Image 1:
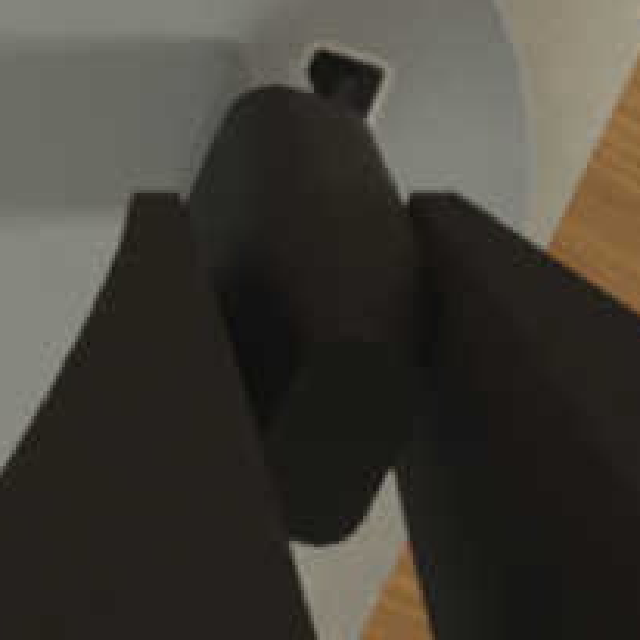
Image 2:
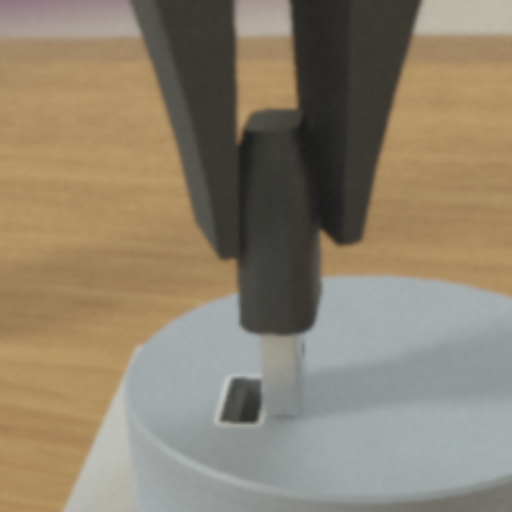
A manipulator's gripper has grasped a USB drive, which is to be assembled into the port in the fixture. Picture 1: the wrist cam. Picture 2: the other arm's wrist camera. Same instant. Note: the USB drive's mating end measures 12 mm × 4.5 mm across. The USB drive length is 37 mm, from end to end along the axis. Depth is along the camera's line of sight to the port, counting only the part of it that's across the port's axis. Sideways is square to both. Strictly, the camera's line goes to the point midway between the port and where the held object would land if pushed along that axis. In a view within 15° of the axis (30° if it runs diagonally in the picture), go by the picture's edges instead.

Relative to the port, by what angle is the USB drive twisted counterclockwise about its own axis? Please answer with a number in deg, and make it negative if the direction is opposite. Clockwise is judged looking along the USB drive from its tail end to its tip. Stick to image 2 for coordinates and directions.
-1
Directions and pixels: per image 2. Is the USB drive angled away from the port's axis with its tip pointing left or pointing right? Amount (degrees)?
0 degrees
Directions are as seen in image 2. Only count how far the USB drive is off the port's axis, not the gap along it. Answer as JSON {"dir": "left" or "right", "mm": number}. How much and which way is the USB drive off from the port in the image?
{"dir": "right", "mm": 5.5}
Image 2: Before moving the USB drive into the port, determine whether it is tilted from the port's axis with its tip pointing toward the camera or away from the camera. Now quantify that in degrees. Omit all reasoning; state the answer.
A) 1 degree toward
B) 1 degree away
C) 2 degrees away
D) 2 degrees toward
D
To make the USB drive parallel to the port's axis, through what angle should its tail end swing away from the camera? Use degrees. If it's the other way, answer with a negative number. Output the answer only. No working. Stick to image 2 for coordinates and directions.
-2
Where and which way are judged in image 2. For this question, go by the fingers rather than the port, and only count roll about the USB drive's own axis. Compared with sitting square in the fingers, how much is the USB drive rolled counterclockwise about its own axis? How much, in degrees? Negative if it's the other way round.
-20
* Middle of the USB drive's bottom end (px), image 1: [236, 128]
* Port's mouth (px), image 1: [315, 141]
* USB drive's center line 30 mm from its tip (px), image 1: [308, 366]
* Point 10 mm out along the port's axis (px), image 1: [344, 203]
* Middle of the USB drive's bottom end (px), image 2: [285, 395]
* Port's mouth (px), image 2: [243, 399]
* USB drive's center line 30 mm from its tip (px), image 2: [276, 176]
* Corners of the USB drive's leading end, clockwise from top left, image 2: [273, 375], [306, 376], [298, 417], [263, 416]
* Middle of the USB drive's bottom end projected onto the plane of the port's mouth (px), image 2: [285, 398]
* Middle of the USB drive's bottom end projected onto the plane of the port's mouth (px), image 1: [236, 126]
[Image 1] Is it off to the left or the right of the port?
left
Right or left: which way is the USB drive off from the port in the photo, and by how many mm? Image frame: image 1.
Left, 4.5 mm
